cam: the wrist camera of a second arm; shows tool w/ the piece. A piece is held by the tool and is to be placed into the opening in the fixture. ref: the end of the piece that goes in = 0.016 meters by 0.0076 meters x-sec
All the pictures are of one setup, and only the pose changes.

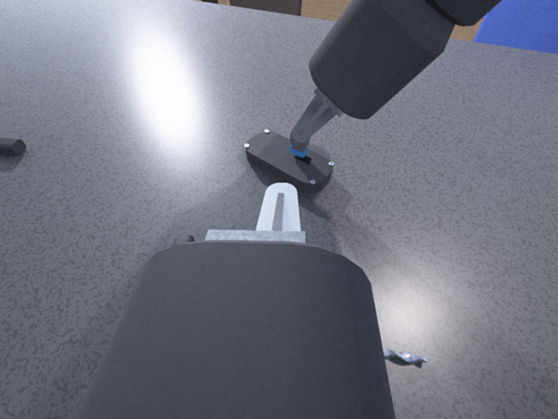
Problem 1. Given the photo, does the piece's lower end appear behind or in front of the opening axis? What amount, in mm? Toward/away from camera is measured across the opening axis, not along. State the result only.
behind, 3.2 mm
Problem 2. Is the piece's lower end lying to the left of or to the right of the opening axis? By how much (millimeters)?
left, 4.9 mm
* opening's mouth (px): [303, 158]

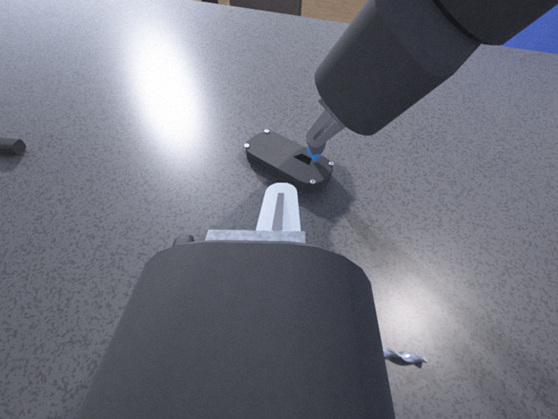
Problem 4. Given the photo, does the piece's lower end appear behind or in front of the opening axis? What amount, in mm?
in front, 1.4 mm
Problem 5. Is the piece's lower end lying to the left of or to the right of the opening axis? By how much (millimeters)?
right, 8.9 mm
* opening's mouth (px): [303, 158]

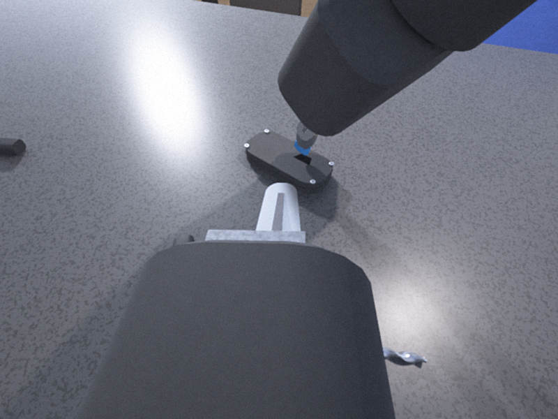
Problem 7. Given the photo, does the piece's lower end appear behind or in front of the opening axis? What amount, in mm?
behind, 1.4 mm
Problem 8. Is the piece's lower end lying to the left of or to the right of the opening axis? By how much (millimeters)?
left, 1.9 mm
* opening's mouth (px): [303, 158]

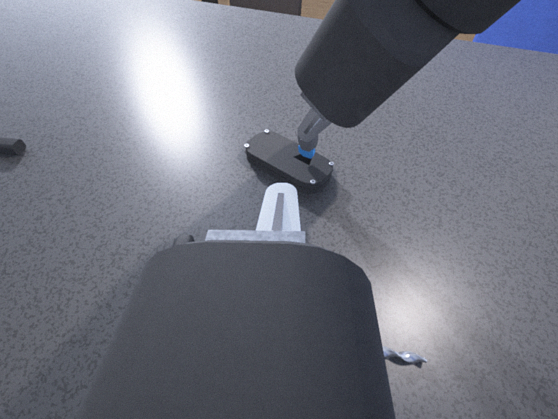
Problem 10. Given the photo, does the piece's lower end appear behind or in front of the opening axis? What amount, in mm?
in front, 2.6 mm
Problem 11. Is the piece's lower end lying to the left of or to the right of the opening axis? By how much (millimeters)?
right, 3.6 mm
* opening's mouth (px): [303, 158]

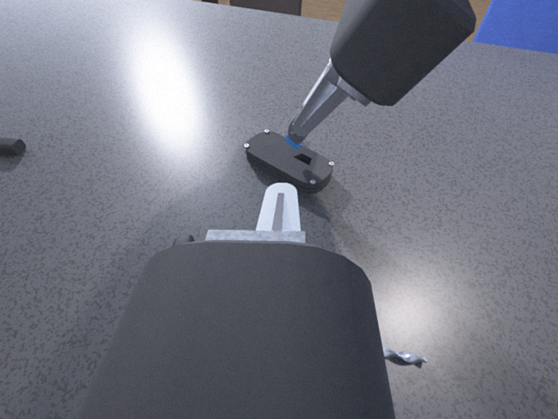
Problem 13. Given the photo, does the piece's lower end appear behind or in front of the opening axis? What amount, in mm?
behind, 4.2 mm
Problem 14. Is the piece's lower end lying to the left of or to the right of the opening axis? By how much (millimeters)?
left, 10.4 mm
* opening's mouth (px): [303, 158]

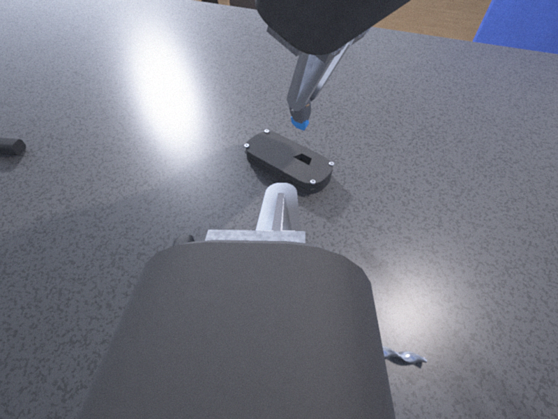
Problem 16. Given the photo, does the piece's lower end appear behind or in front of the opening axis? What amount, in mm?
behind, 2.9 mm
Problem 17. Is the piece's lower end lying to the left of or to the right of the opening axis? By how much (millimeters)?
left, 4.4 mm
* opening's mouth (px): [303, 158]

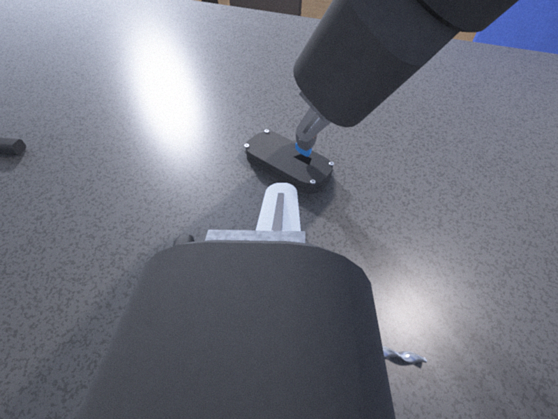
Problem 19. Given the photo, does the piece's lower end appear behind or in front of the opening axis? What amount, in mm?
0.0 mm
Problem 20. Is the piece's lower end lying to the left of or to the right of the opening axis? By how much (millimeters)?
0.0 mm
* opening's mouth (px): [303, 158]

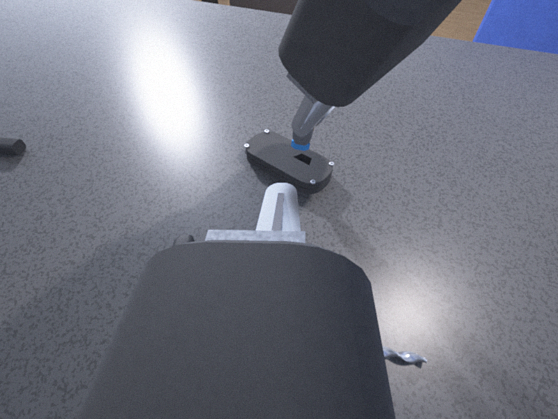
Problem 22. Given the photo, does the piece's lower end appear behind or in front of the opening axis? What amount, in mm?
in front, 3.6 mm
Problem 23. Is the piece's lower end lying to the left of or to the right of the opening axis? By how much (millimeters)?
left, 4.5 mm
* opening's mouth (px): [303, 158]
